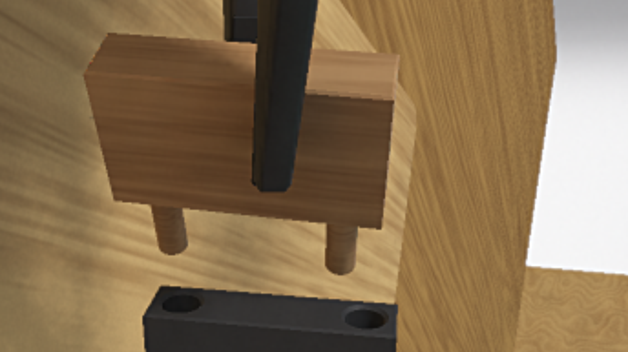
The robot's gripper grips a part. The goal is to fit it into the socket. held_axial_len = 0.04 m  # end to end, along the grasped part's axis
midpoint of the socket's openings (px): (271, 308)
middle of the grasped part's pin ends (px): (255, 256)
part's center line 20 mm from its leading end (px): (249, 169)
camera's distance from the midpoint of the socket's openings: 12.6 cm
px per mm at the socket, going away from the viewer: 3.3
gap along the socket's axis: 2.2 mm
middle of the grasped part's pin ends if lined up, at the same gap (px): (271, 296)
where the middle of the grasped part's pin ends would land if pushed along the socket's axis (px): (255, 267)
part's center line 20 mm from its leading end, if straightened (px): (254, 145)
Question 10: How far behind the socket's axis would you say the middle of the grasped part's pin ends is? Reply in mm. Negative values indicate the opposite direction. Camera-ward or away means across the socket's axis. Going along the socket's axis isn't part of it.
13.9
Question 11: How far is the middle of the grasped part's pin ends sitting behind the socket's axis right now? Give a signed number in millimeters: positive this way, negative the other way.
13.9
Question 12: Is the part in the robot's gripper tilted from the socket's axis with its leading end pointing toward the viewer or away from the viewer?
away
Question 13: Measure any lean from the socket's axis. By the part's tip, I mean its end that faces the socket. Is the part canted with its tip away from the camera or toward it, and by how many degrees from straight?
Tip away from the camera, 21°
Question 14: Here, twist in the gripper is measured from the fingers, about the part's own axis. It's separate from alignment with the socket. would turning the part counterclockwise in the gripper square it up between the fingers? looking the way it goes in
yes
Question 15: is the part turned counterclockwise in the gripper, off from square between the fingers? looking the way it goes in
no
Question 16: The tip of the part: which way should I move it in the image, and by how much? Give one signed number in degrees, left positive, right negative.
2°
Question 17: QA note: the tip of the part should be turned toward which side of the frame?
Left
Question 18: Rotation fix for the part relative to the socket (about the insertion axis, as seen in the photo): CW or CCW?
CCW
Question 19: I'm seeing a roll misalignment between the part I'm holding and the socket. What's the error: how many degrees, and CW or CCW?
2° CW
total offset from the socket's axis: 14.2 mm
